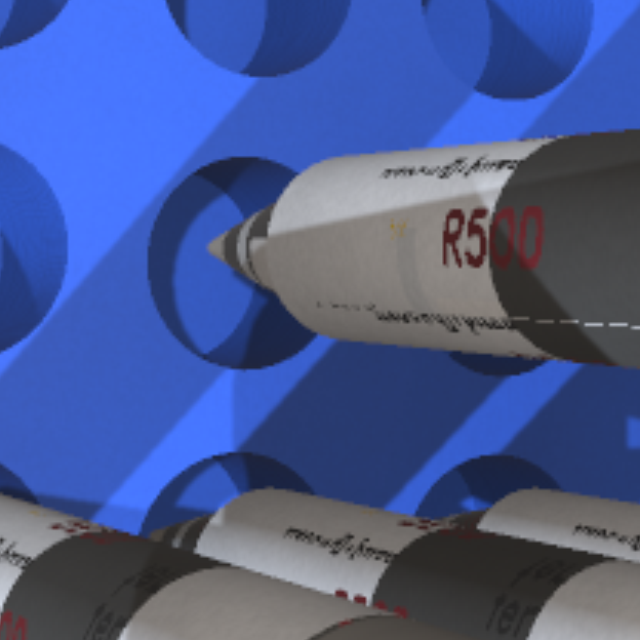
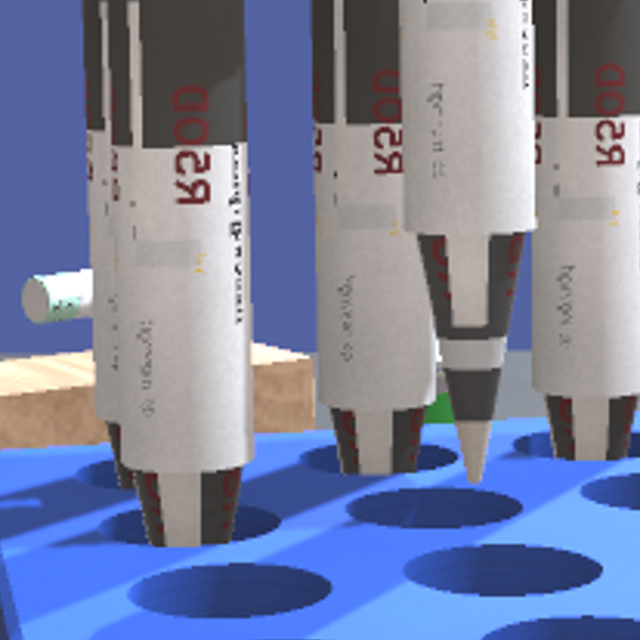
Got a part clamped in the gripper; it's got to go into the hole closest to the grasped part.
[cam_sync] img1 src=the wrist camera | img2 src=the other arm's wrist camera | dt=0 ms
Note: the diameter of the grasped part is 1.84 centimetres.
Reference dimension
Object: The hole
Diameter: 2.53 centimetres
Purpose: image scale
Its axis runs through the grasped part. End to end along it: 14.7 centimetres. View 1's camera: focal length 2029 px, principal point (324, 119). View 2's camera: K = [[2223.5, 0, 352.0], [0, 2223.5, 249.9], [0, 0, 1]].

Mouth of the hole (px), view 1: (247, 262)
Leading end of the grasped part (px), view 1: (215, 247)
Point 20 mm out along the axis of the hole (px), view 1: (318, 259)
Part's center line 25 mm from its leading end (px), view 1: (305, 247)
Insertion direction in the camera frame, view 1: [-0.43, 0.08, 0.90]
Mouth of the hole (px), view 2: (433, 507)
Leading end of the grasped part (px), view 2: (474, 482)
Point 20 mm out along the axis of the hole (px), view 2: (431, 367)
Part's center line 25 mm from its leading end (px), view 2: (471, 306)
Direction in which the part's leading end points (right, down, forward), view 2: [0.02, 1.00, 0.09]
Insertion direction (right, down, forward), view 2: [0.02, 0.99, 0.12]
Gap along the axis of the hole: 3.6 mm
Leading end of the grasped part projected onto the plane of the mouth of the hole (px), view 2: (474, 506)
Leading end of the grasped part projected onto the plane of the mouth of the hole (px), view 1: (203, 248)

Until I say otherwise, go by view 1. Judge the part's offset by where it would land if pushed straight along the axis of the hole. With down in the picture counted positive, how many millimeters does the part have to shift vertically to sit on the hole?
1.9 mm

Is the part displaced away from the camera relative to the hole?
No

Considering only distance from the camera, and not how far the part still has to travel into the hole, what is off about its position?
It is too close to the camera

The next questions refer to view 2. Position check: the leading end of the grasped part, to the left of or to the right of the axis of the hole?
Right

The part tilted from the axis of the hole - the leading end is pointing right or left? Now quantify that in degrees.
0°
